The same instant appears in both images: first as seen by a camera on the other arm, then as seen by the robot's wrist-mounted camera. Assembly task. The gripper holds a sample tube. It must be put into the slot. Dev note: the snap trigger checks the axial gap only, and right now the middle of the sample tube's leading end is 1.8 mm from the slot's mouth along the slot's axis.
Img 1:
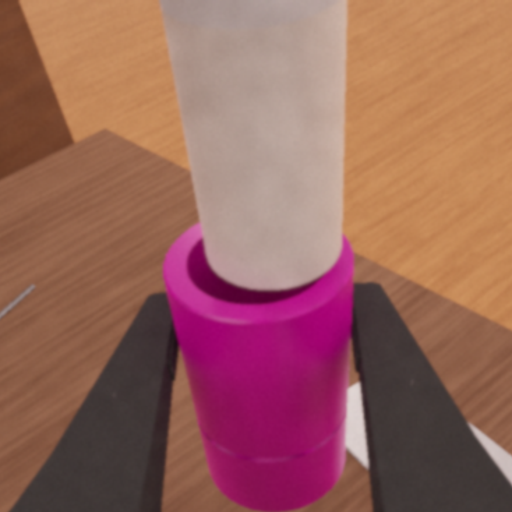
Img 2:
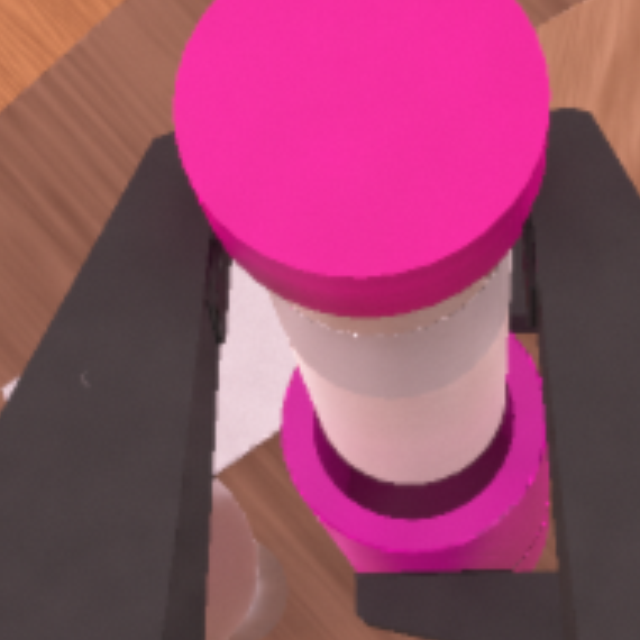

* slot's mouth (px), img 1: [257, 258]
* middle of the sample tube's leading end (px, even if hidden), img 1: [274, 248]
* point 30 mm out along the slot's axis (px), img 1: [241, 89]
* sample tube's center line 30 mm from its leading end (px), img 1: [260, 79]
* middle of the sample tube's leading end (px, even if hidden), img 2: [411, 393]
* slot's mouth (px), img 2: [412, 420]
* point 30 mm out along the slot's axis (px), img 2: [389, 350]
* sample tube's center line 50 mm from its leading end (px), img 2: [387, 256]
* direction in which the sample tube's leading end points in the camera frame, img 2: [0.05, 0.24, 0.97]
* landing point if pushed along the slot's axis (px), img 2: [412, 397]
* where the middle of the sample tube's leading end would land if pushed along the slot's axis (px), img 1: [274, 257]

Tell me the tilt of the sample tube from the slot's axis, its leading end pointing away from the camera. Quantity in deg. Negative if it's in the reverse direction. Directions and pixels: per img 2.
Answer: 1

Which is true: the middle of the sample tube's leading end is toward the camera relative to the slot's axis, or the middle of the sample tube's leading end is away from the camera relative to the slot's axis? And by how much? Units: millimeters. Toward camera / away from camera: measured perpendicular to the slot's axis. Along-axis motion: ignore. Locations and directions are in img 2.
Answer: away, 3 mm

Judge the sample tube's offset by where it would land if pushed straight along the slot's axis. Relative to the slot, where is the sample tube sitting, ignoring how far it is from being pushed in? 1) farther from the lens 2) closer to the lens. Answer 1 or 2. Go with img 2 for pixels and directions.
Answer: 1

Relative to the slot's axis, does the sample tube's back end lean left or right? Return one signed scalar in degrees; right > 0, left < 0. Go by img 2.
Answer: 2

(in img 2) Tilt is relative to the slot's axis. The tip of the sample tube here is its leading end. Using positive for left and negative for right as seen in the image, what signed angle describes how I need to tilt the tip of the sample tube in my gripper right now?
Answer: -2°
